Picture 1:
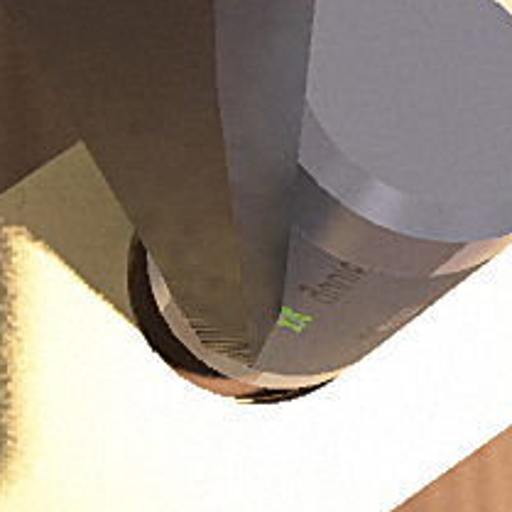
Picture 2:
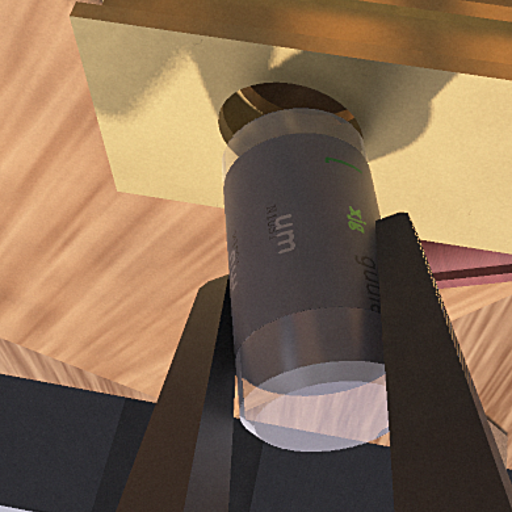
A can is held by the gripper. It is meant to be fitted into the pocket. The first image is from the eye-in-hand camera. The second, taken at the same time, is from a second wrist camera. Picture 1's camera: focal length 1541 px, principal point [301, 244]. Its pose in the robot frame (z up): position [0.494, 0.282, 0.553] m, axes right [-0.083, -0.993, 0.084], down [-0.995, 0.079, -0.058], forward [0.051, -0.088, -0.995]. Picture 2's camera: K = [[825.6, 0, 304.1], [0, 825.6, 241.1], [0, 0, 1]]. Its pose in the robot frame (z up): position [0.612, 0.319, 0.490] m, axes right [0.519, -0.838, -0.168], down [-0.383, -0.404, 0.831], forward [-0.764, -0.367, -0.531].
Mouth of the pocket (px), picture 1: [258, 274]
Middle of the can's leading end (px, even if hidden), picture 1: [272, 265]
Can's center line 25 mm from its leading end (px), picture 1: [338, 186]
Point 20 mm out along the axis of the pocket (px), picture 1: [270, 265]
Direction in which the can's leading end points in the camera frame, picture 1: [-0.25, 0.29, 0.92]
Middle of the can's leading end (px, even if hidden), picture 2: [293, 154]
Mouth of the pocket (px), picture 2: [290, 134]
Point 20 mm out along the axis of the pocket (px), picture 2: [269, 221]
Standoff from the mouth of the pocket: 4 mm
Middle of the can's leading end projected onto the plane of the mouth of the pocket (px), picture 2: [297, 136]
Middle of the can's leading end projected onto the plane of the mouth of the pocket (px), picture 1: [269, 267]

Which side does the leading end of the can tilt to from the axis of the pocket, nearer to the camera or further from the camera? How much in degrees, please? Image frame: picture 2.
Further, 8°

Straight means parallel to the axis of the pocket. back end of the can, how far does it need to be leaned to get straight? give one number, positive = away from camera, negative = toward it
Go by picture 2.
+8°

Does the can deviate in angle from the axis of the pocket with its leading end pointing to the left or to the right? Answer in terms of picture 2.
Left

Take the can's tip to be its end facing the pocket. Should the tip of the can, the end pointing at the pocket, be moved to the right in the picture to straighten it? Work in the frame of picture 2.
Yes
